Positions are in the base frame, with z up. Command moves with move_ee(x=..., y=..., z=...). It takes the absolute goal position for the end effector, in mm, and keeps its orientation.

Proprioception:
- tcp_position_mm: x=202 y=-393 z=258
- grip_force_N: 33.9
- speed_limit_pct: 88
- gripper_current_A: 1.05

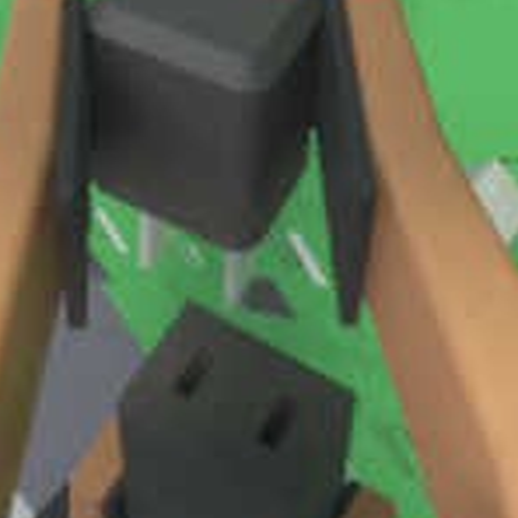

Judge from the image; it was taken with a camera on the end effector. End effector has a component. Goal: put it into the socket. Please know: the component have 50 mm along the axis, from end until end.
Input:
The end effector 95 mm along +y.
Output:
move_ee(x=202, y=-298, z=258)
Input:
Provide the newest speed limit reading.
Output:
88%
